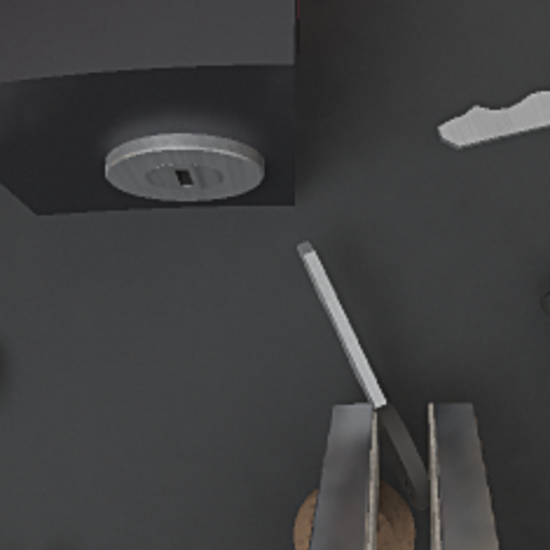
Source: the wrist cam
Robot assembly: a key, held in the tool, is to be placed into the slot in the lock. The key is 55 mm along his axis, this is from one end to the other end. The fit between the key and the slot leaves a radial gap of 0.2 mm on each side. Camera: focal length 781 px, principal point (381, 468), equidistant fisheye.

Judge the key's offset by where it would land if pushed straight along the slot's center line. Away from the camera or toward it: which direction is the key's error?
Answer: Away from the camera.
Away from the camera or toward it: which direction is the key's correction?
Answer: Toward the camera.
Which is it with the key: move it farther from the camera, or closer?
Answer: Move it closer to the camera, 9 mm.
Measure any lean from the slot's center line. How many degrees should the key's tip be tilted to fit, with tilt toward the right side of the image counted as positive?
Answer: 24°
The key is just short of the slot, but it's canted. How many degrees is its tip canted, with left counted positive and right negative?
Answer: +24°
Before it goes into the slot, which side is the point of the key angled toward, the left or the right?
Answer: It's angled toward the left.
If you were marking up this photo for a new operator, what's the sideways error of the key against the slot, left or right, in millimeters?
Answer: Right, 22 mm
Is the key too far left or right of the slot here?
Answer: right
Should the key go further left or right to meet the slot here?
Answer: left
